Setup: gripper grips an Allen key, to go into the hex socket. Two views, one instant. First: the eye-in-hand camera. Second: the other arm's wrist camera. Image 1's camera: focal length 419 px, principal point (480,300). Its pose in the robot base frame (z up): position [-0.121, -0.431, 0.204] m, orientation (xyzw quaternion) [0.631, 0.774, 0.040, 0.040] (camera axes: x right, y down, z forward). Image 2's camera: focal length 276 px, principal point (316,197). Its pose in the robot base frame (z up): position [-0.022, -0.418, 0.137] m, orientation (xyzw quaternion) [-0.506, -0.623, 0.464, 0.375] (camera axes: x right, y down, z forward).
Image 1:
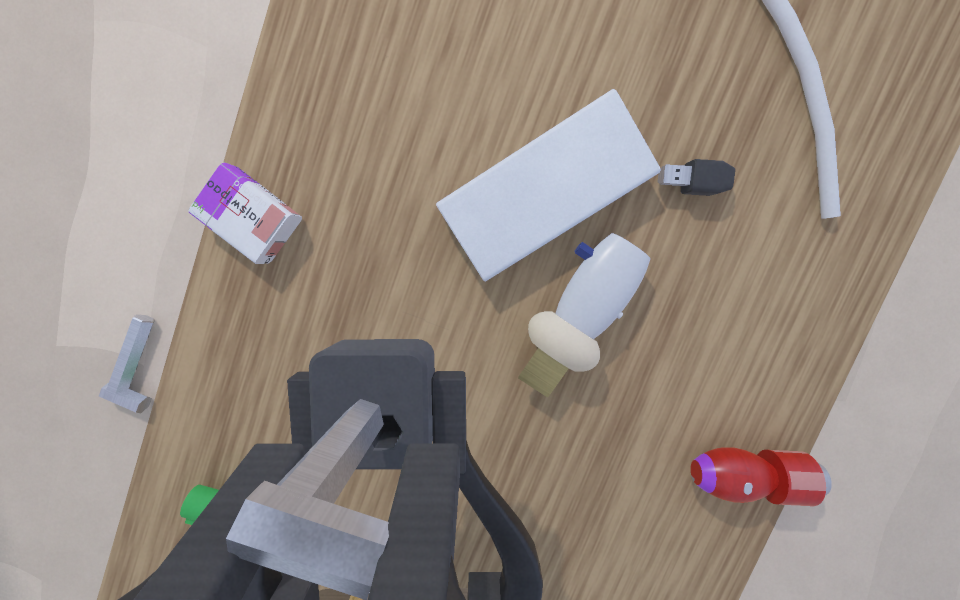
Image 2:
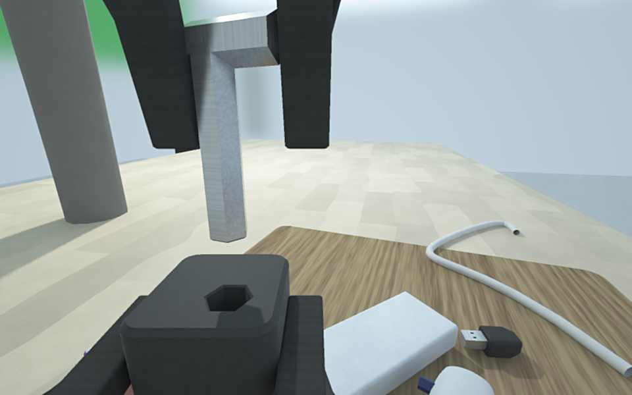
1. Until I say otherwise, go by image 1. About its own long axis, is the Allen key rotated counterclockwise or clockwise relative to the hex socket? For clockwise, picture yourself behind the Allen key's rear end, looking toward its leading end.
clockwise

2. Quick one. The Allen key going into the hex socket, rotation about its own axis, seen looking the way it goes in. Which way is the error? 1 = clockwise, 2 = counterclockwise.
1

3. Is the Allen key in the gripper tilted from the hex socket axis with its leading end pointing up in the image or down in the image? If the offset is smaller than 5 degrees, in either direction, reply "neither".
neither

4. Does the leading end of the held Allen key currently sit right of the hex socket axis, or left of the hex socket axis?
left

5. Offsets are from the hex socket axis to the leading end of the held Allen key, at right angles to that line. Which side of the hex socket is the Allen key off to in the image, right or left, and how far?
Left, 1.4 mm

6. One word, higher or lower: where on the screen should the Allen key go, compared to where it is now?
lower

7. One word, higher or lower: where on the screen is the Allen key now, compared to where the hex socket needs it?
higher

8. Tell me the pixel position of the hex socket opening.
(383,432)

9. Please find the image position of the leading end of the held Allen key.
(365,417)

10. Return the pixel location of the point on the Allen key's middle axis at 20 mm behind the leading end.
(335,455)

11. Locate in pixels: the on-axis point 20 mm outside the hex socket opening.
(360,469)

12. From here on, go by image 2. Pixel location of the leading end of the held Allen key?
(229,236)

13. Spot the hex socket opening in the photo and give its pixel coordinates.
(228,296)

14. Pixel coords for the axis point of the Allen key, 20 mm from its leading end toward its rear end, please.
(222,152)

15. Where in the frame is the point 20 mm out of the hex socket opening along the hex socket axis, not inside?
(220,211)

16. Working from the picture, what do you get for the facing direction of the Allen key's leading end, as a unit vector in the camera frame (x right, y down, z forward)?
[0.00, 0.97, 0.26]

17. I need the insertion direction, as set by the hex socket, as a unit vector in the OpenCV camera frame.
[0.00, 0.97, 0.26]

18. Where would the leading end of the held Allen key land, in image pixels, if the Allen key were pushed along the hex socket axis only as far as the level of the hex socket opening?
(233,276)

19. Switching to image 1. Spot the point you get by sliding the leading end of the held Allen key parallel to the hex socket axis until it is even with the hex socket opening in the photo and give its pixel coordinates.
(377,401)
